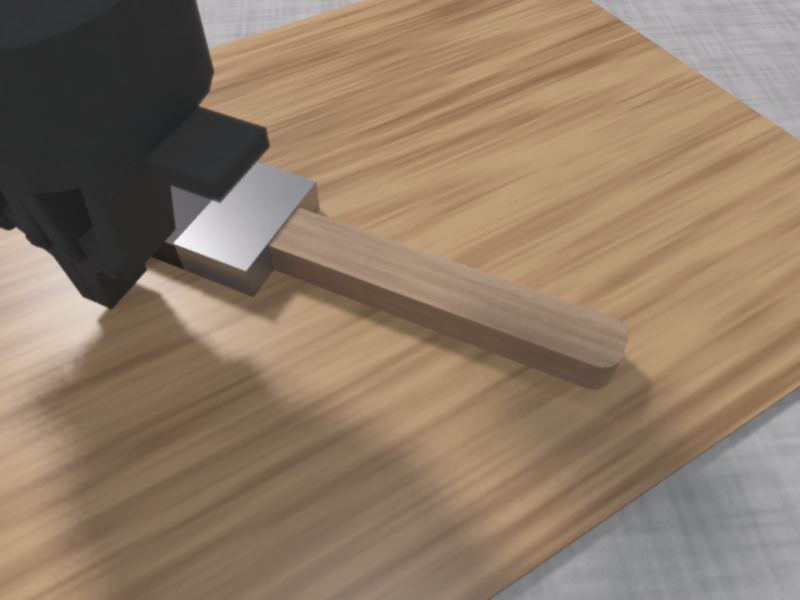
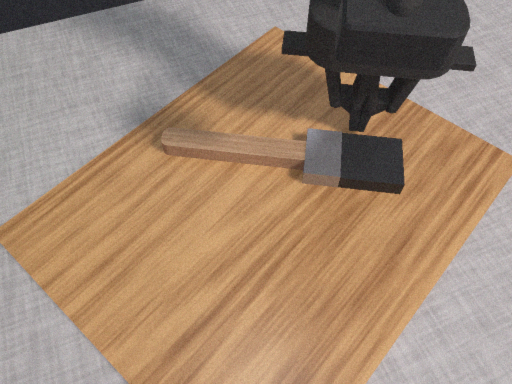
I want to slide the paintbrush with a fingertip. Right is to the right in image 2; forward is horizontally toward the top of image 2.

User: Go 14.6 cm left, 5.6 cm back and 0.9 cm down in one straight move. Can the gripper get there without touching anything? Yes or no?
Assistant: No
